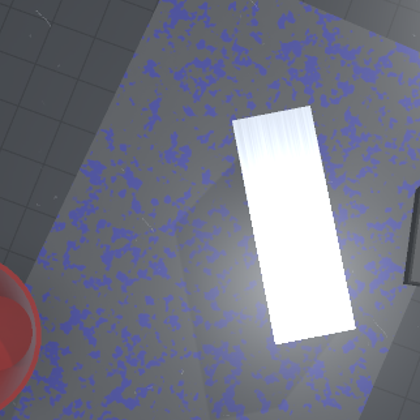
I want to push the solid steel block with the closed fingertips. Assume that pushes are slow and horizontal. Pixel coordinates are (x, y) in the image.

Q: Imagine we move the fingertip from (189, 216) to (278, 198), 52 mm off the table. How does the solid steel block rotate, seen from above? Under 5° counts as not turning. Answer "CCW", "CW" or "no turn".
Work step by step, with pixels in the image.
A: In the image, it goes mostly right.
The center of mass is at (293, 231).
The push's line passes above the center of mass.
Pushing right, above the center of mass, turns it clockwise.
Answer: CW
